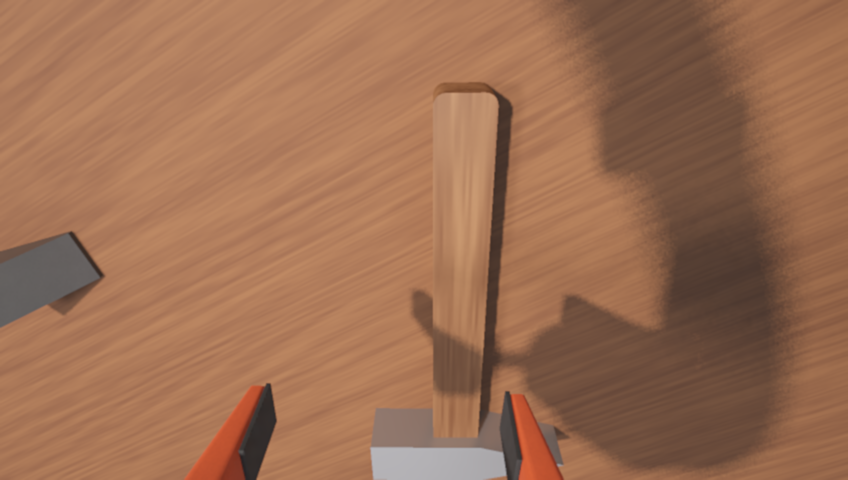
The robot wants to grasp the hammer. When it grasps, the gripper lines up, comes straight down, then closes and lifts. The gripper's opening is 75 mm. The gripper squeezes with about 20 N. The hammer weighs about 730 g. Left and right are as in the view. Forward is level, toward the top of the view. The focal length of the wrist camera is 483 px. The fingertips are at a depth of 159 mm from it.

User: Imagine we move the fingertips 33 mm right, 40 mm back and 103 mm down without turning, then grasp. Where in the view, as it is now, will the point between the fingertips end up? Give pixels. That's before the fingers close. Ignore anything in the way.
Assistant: [465, 314]

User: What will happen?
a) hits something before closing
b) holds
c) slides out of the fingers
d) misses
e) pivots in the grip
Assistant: e

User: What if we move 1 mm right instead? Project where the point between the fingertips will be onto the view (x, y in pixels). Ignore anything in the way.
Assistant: [391, 404]

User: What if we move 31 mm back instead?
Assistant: [391, 467]
